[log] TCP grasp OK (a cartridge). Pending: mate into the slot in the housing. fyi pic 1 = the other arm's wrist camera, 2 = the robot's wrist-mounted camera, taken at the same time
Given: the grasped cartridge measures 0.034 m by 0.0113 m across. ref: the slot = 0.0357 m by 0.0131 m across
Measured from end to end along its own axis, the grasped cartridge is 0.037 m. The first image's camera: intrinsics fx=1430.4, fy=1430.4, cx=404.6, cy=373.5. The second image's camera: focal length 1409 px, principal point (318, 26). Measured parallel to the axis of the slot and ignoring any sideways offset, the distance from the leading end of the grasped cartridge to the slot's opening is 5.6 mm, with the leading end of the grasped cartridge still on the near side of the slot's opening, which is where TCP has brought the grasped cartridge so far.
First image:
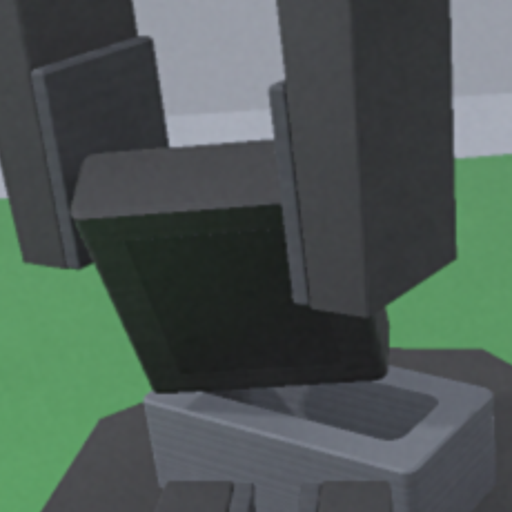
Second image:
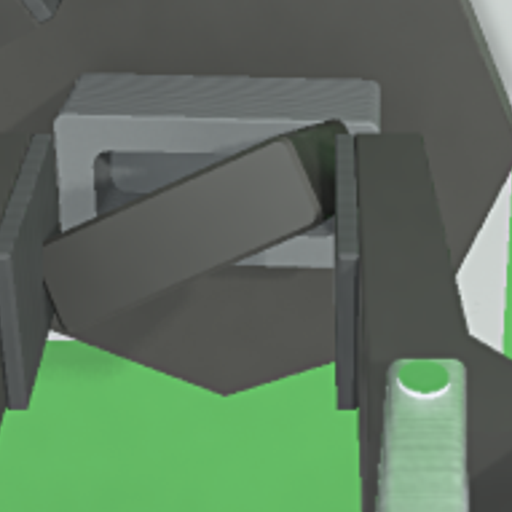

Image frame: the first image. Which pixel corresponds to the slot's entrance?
(315, 393)
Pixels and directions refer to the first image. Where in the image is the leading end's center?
(271, 358)
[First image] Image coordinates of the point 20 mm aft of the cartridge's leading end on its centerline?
(240, 265)
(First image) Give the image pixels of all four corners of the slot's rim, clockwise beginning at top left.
(189, 389), (242, 349), (445, 398), (397, 443)
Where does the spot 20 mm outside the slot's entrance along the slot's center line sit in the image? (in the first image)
(300, 267)
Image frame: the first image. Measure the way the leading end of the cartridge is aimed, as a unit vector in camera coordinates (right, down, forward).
[0.14, 0.61, 0.78]
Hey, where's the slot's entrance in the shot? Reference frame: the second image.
(217, 194)
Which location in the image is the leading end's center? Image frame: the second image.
(249, 200)
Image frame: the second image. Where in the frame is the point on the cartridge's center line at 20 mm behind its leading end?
(212, 218)
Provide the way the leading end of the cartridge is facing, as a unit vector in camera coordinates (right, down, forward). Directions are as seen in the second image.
[0.19, 0.01, 0.98]
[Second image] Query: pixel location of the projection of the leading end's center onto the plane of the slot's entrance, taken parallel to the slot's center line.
(253, 181)
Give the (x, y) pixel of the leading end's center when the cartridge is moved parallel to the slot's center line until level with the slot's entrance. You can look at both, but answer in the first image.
(276, 393)
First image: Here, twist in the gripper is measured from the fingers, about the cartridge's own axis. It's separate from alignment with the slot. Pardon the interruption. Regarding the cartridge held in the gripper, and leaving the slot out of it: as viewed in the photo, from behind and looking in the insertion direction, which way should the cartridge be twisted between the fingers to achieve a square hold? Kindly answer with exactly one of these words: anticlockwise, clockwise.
clockwise
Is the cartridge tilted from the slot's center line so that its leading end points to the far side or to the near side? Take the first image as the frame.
Far side
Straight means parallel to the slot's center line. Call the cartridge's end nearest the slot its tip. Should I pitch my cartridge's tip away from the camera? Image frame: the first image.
No.
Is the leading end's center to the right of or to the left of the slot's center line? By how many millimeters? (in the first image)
5.5 mm left
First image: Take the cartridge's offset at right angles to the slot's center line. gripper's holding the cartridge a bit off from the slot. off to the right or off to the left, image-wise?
to the left
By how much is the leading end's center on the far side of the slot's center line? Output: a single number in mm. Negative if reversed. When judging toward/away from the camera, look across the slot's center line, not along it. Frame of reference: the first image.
1.6
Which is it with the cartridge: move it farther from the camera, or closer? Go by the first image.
Move it closer to the camera, 1.6 mm.
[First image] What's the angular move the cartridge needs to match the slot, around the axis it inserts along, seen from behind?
27 degrees clockwise
